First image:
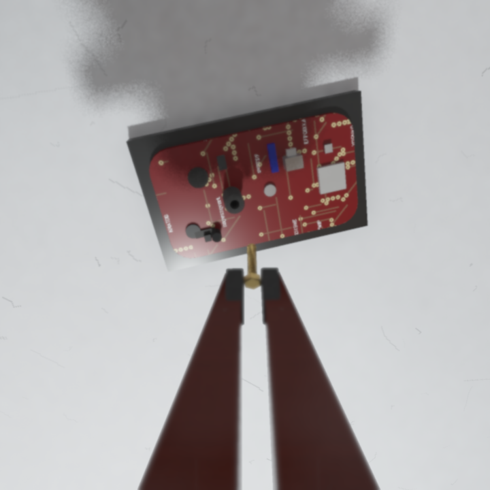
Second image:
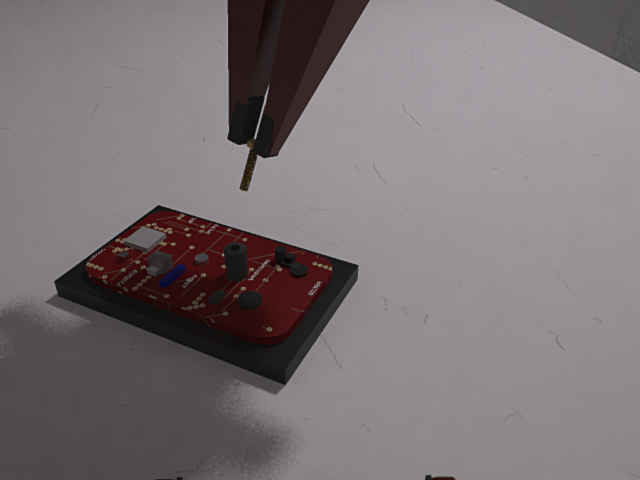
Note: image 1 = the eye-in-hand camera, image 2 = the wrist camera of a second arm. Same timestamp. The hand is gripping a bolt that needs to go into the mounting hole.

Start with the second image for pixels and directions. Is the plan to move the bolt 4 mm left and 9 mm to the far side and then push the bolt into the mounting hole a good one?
No. That move goes the wrong way. Swing the bolt's back end 17 degrees left and 8 degrees to the near side, pivoting on its leading end. Move the bolt 4 mm left and 9 mm to the near side. Then guide it straight in.
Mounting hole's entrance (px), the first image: (234, 204)
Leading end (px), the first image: (251, 246)
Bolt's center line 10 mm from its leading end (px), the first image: (252, 268)
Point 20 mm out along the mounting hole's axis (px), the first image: (241, 225)
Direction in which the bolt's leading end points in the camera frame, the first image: [0.00, -0.67, 0.74]
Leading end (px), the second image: (243, 189)
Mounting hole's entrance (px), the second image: (235, 247)
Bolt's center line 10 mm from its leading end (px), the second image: (251, 160)
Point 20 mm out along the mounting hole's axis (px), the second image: (230, 193)
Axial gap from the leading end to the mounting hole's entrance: 16 mm
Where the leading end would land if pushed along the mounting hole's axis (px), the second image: (246, 230)
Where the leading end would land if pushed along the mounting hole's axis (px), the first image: (245, 228)
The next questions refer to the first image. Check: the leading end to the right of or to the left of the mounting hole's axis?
Right
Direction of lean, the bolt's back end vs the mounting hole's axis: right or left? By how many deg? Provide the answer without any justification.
12 degrees left
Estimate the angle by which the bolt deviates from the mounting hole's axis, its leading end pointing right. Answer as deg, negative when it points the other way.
12
